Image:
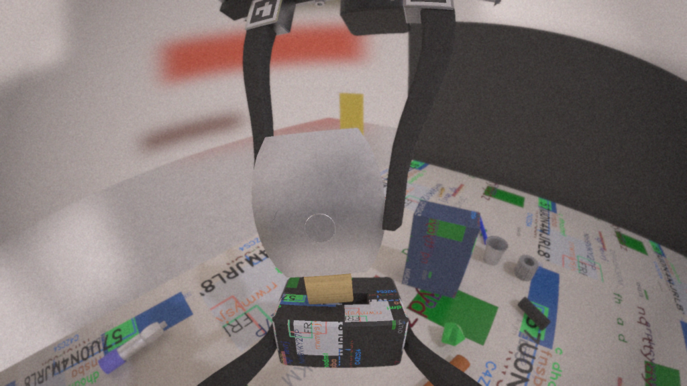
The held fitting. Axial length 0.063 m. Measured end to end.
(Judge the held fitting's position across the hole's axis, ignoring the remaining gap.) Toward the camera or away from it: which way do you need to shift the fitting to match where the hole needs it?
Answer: Away
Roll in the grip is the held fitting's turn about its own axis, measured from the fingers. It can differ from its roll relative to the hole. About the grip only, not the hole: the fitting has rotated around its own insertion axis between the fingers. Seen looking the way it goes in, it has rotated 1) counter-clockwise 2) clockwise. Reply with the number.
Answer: 1
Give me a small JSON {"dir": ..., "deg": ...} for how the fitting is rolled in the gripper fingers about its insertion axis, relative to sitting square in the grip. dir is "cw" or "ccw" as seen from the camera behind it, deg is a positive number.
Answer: {"dir": "ccw", "deg": 21}
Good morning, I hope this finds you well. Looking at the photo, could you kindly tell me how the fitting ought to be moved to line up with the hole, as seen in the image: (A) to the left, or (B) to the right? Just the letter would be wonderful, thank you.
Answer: B
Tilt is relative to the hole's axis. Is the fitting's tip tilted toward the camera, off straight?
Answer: No.
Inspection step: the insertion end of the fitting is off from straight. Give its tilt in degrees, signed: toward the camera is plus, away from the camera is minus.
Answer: -4°
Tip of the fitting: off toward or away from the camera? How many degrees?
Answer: Away, 4°
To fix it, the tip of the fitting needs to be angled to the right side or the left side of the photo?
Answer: It needs to be angled to the left side.
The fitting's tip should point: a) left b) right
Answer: a
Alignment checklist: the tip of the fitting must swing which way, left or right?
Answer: left
